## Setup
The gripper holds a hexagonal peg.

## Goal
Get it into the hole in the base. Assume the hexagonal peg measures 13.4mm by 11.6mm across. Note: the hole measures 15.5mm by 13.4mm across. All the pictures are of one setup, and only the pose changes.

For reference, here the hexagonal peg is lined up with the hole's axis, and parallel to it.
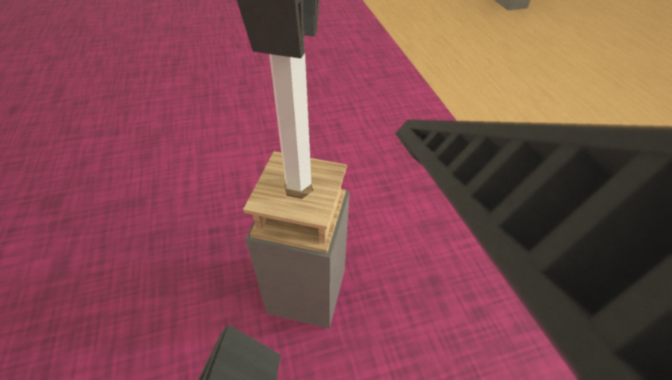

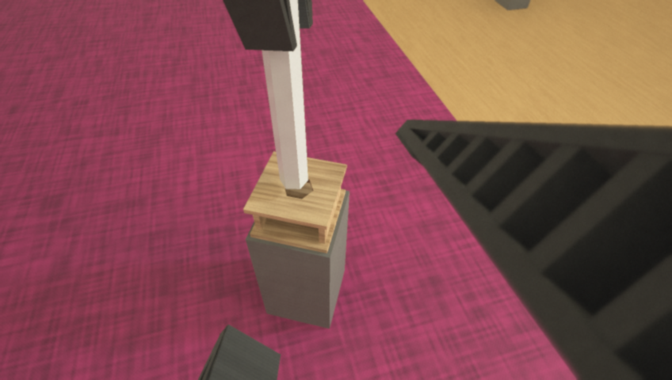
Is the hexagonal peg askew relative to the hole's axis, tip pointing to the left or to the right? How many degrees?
0°
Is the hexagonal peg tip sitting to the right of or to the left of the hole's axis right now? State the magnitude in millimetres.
1.8 mm left
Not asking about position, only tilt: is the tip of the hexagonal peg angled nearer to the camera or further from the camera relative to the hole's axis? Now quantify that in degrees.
0°
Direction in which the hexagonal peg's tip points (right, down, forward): [-0.03, 0.67, 0.74]

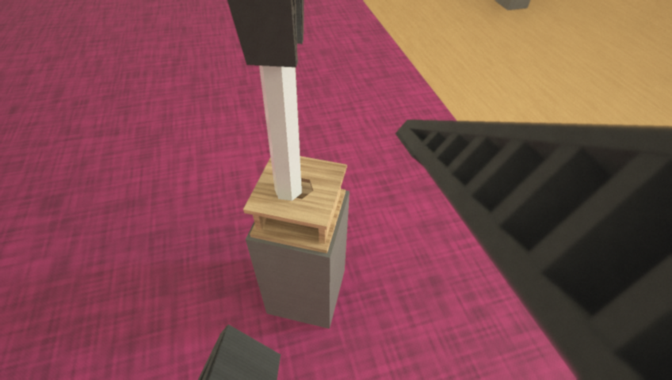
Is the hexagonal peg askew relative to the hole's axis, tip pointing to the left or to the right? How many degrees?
1° left
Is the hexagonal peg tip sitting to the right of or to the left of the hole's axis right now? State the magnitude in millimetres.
5.2 mm left
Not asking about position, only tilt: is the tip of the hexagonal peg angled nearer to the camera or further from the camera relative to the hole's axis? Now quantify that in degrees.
2° nearer
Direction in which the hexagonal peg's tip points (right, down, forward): [-0.04, 0.70, 0.71]

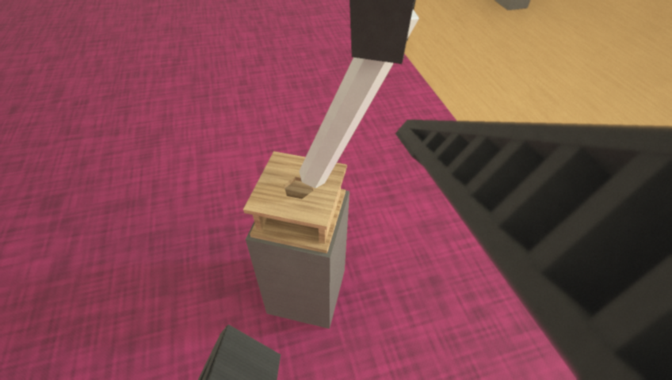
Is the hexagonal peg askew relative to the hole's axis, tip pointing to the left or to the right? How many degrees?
21° left
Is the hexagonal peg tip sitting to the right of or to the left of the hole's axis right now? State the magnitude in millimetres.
6.6 mm right
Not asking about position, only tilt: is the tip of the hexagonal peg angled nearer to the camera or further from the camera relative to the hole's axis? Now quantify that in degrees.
3° further
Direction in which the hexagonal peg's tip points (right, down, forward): [-0.39, 0.62, 0.69]

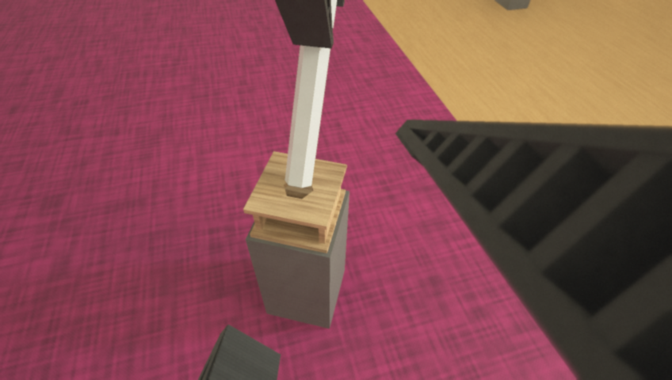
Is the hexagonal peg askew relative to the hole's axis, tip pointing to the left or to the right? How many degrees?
11° left
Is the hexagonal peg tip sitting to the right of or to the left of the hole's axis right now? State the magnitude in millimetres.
0.1 mm left
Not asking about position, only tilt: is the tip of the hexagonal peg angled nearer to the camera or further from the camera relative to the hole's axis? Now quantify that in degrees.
29° nearer
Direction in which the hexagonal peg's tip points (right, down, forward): [-0.15, 0.94, 0.30]

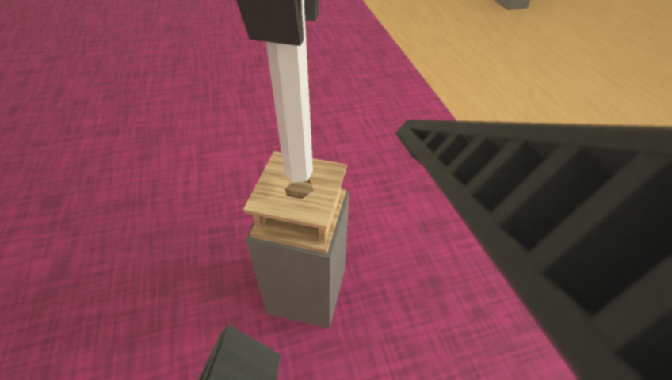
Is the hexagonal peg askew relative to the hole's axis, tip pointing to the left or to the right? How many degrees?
0°
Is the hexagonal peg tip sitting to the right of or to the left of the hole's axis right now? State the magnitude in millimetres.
0.7 mm right
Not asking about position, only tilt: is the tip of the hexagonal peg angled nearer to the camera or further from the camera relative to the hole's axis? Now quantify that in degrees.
2° further
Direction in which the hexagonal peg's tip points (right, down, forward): [-0.02, 0.65, 0.76]

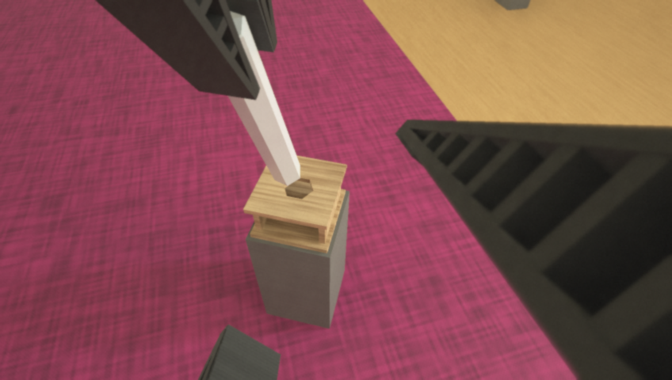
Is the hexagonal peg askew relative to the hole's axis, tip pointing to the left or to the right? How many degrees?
8° right
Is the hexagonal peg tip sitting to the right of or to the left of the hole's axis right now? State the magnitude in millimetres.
4.5 mm left
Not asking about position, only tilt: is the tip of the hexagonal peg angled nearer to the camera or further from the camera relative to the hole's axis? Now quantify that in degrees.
18° further
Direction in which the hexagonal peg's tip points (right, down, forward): [0.06, 0.39, 0.92]

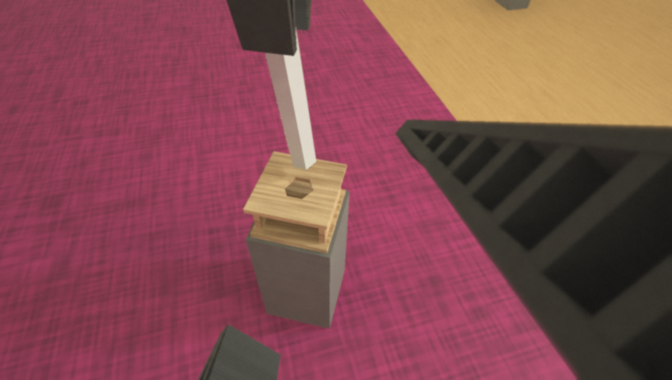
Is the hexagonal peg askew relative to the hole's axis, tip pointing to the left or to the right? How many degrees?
5° right
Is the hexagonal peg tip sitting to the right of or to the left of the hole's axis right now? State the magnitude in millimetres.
3.5 mm right
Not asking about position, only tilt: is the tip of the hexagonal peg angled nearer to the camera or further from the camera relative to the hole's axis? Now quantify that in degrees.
10° further
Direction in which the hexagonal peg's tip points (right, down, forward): [0.03, 0.52, 0.85]
